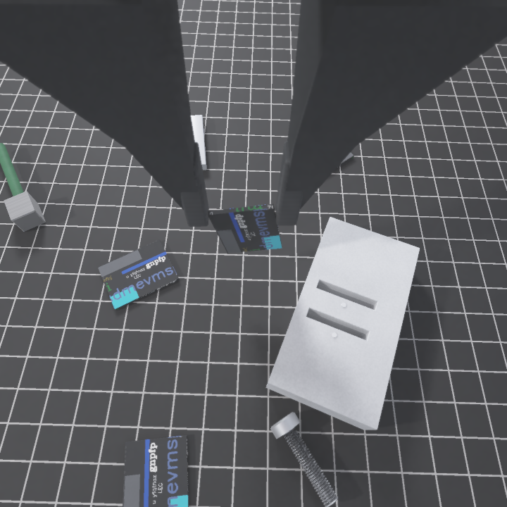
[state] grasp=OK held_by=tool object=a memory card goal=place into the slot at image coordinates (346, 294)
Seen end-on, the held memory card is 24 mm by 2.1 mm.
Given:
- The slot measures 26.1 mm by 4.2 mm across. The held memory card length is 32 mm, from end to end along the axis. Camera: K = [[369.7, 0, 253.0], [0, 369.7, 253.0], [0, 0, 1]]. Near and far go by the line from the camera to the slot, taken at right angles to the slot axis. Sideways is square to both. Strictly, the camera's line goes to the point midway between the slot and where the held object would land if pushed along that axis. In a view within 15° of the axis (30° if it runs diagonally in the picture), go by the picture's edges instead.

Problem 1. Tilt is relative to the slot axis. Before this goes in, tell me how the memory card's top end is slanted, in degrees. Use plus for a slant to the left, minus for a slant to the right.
+9.7°
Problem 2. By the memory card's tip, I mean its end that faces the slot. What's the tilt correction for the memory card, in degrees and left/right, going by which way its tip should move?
9.7° left
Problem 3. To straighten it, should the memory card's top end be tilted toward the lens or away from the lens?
Away from the lens, 3.7 degrees.
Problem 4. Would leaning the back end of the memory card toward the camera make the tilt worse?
Yes
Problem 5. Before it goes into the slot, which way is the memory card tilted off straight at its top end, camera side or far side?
Camera side
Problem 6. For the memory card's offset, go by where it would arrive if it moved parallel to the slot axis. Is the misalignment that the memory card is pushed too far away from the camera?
Yes
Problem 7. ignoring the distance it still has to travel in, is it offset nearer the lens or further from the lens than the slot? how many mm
further from the lens, 4 mm
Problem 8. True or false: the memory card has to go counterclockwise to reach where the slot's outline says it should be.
False.
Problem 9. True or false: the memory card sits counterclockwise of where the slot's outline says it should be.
True.
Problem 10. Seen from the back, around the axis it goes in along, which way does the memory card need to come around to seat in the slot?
Clockwise
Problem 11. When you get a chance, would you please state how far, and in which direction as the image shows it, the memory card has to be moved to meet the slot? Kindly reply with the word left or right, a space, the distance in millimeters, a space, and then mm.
right 44 mm
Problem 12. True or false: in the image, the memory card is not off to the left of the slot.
False
